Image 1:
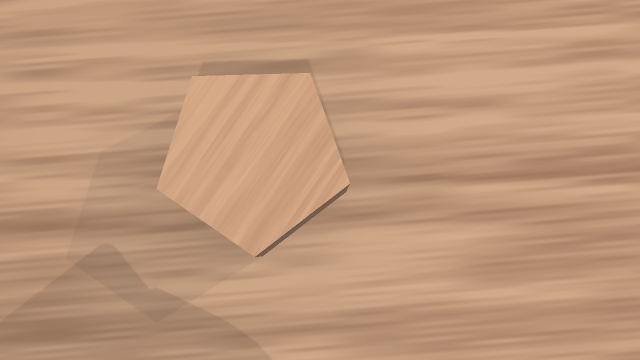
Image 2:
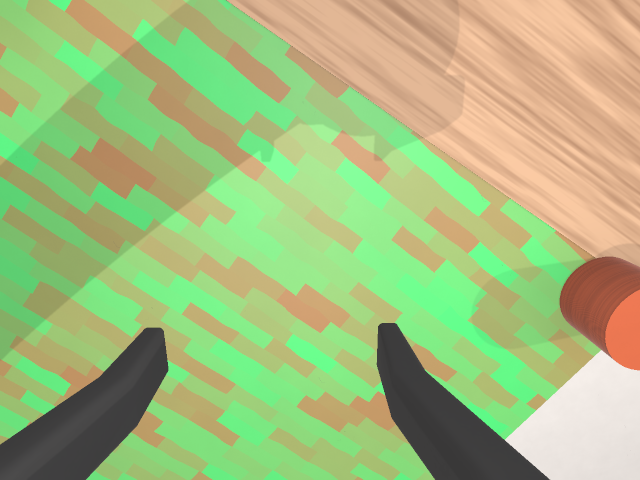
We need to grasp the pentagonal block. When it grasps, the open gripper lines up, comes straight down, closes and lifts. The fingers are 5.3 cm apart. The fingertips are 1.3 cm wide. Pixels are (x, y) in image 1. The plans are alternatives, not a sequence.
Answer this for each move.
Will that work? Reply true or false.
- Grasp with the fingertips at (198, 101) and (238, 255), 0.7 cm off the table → false
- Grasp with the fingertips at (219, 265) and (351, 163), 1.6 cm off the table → true
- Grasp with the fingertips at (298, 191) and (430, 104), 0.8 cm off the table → false
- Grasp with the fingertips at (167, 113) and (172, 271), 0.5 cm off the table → false
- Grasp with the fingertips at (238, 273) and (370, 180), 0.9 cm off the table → true
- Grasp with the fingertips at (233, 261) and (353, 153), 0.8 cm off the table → true
